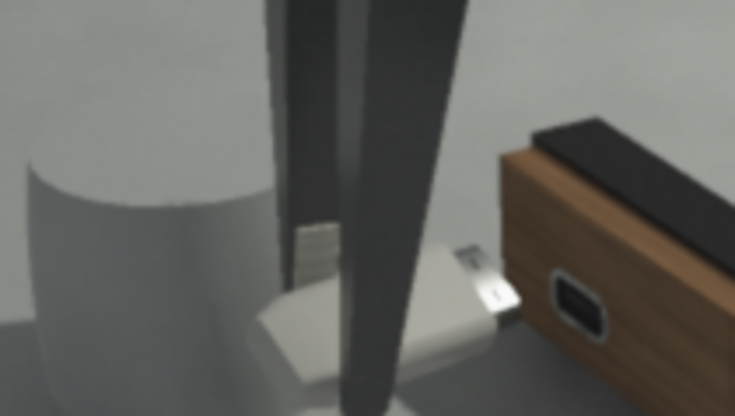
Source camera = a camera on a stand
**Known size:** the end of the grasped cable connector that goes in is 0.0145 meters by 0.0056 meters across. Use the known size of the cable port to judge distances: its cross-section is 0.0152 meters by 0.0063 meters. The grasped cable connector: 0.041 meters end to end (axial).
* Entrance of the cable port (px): (578, 306)
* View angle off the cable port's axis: 63 degrees
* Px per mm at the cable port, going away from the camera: 2.9
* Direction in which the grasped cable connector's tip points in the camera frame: [0.70, -0.31, 0.64]
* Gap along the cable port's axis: 15 mm
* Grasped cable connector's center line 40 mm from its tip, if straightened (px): (259, 349)
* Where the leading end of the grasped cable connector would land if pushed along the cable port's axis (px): (576, 262)
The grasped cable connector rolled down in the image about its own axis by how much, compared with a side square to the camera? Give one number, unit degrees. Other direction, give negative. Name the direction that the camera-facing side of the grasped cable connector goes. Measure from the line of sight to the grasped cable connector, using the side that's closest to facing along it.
-26
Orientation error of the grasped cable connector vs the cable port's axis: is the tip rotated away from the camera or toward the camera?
Away
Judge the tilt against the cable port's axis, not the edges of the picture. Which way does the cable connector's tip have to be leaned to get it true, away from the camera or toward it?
Toward
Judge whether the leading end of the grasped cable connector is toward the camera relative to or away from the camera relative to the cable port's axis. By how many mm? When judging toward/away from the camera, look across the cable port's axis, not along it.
Toward, 3 mm
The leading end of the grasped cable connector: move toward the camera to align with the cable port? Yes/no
No
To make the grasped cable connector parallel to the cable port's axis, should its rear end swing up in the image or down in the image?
Up
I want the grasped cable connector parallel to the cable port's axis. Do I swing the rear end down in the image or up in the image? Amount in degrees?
Up, 4 degrees
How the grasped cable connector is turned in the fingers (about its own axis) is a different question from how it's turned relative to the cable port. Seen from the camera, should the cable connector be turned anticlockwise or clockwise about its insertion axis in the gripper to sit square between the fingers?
Anticlockwise
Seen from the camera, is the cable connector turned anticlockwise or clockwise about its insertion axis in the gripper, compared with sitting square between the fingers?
Clockwise
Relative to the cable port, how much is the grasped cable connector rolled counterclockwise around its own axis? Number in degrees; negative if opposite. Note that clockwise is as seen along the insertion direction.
-33
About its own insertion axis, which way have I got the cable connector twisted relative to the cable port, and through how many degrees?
Clockwise, through 33 degrees.
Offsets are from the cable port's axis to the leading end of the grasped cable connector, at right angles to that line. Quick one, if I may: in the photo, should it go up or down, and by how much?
Down, 7 mm
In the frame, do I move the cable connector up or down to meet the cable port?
down
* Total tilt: 9 degrees
